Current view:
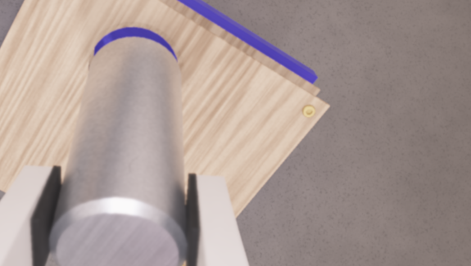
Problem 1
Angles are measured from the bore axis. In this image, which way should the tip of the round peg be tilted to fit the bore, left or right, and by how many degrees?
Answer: Right, 2 degrees

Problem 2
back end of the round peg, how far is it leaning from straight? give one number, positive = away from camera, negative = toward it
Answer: +9°

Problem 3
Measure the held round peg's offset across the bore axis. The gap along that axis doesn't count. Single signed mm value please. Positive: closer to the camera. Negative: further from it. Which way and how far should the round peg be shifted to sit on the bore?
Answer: -1.6

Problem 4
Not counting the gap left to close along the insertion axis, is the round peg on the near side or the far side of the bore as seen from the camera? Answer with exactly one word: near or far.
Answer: near

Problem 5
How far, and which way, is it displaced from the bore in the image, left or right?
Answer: 0.8 mm right

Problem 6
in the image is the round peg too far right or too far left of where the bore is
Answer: too far right
